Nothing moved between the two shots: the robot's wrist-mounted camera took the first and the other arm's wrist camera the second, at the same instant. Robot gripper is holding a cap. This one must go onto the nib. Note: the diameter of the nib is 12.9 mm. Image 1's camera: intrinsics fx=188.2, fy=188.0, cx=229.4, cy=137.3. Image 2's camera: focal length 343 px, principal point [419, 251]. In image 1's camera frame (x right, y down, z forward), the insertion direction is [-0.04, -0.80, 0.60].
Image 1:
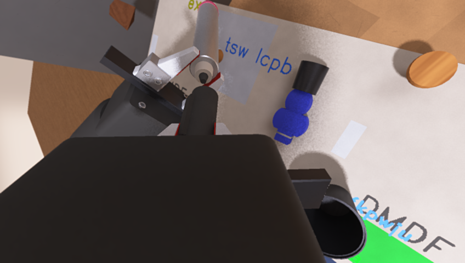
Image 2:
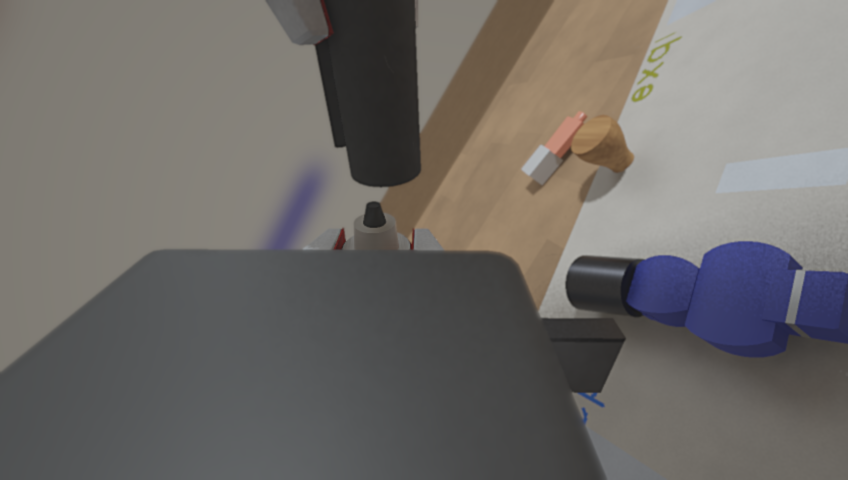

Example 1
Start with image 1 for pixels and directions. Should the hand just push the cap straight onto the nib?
No. Swing the cap's back end 4° right, pivoting on its leading end. Move the cap 1.9 mm left and 4.1 mm towards the camera. Then guide it straight on.

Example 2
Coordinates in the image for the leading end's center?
[205, 96]

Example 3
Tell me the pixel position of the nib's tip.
[203, 81]

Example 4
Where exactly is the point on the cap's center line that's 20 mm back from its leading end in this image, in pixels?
[201, 119]

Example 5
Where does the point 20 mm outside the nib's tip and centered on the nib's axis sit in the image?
[201, 102]

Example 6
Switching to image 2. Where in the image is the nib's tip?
[373, 204]

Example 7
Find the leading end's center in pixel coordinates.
[386, 171]

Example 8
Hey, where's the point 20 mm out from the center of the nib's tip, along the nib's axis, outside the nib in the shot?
[366, 127]

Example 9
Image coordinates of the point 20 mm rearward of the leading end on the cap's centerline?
[376, 82]

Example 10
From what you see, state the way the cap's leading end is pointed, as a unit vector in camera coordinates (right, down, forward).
[0.04, 0.79, 0.62]

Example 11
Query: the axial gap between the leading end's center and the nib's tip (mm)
9.9

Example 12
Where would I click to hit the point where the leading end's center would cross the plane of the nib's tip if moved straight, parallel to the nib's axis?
[388, 207]

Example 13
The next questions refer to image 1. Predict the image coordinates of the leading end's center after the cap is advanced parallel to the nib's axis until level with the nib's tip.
[205, 86]

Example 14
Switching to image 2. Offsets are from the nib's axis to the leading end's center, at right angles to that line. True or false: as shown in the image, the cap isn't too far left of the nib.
True

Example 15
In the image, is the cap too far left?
No
